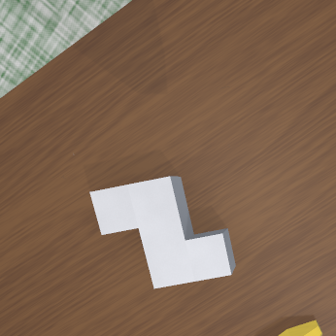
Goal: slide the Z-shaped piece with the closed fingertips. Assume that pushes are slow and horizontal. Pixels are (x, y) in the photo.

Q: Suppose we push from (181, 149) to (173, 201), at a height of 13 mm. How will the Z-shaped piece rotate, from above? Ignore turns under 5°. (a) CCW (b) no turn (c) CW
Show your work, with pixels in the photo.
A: In the photo, it goes mostly down.
The center of mass is at (167, 231).
The push's line passes through the center of mass.
Pushing down, through the center of mass, slides it with almost no turn.
Answer: b
